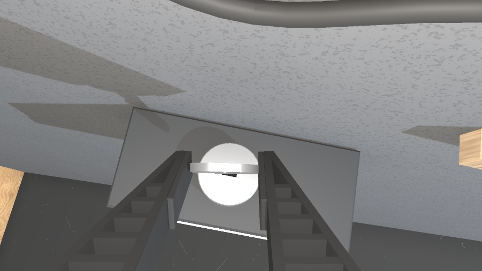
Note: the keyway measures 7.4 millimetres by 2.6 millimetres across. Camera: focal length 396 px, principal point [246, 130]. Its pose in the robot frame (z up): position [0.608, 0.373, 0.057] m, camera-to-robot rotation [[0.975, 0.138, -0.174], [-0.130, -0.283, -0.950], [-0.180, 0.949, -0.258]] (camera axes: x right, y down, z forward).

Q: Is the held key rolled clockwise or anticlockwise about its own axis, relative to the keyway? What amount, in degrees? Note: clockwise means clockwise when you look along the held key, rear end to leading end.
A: anticlockwise, 9°

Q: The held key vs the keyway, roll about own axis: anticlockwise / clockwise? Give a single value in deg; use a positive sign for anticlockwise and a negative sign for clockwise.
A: +9

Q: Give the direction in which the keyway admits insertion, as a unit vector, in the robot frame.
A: [-0.20, -0.98, 0.00]

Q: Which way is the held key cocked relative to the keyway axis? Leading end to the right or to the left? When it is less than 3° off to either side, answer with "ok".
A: ok

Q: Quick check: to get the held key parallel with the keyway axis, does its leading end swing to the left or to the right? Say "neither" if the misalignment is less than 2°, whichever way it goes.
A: neither

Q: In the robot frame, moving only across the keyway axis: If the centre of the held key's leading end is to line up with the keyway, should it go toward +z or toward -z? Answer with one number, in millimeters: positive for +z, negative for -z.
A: -1.6

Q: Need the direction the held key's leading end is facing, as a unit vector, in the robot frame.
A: [-0.24, -0.96, -0.11]

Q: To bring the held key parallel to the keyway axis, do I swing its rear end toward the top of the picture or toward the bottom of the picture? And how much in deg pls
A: up, 7°

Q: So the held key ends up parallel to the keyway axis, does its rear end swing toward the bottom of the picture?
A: no
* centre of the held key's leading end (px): [220, 171]
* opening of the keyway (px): [229, 173]
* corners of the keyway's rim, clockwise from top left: [222, 169], [237, 172], [236, 177], [221, 174]
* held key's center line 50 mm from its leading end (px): [225, 168]
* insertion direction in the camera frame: [-0.07, 0.25, 0.97]

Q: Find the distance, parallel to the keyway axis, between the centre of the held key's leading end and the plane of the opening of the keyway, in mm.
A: Unclear from nearly end-on: about 0 to 20 mm. A look from the side would settle it.
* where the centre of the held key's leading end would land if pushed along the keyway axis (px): [220, 175]
